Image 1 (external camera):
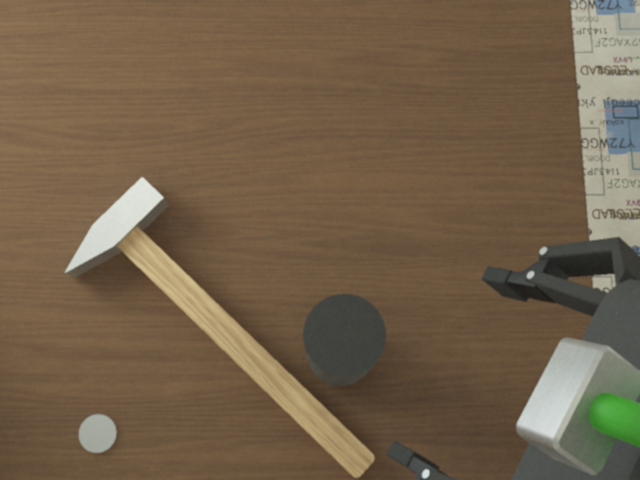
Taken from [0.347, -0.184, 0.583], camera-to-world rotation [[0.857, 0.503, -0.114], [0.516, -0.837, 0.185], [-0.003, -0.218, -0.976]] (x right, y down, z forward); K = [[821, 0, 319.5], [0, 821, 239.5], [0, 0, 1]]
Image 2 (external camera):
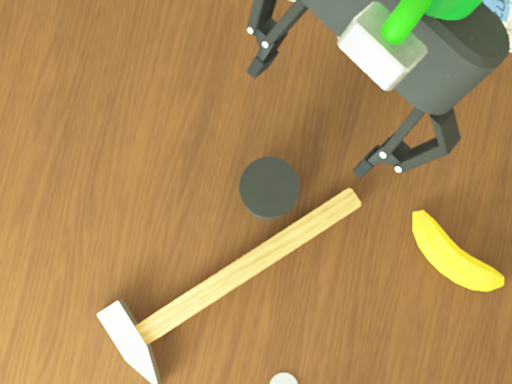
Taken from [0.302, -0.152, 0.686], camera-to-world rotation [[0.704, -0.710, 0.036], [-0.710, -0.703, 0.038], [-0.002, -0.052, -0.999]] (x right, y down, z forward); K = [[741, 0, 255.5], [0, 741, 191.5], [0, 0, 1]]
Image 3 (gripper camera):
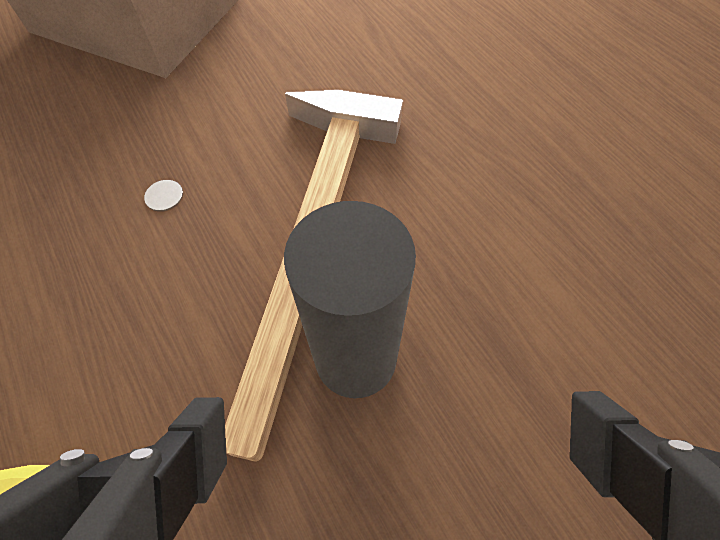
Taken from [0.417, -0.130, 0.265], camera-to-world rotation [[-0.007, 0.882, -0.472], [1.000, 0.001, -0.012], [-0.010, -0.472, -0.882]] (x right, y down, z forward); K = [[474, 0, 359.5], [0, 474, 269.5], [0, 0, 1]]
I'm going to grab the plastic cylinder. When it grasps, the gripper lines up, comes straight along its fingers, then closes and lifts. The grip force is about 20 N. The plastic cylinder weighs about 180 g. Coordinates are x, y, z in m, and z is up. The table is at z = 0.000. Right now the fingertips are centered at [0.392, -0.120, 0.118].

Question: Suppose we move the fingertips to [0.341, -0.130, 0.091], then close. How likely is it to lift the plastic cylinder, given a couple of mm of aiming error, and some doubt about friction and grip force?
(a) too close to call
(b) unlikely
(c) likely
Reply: c
